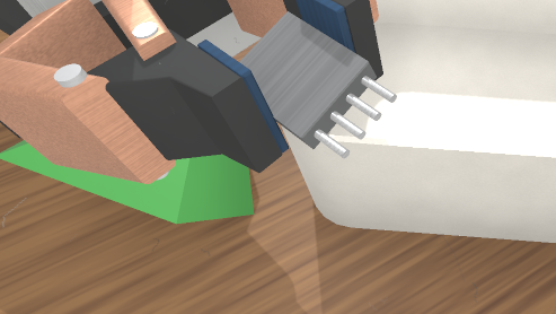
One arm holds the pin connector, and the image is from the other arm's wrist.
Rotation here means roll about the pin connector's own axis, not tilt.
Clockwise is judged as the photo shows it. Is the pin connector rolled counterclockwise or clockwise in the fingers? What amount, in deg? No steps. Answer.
16° counterclockwise

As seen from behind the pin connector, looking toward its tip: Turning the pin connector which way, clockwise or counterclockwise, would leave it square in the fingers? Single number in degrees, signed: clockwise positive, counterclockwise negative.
-16

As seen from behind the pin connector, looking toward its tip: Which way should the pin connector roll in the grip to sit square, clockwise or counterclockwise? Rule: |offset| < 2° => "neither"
counterclockwise
